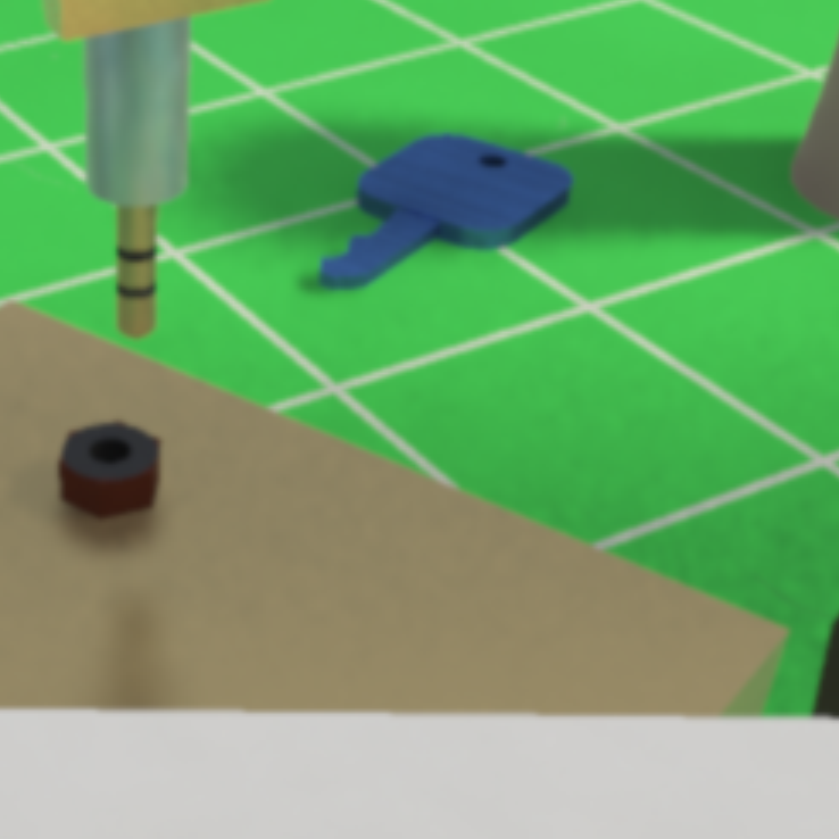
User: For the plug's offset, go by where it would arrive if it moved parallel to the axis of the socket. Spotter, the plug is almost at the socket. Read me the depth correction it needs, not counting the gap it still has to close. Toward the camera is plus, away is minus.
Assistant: +1.5 mm
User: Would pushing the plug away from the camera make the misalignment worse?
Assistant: Yes
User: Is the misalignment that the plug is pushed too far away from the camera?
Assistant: Yes
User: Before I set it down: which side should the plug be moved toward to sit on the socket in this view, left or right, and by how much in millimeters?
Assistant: Left, 2.3 millimeters
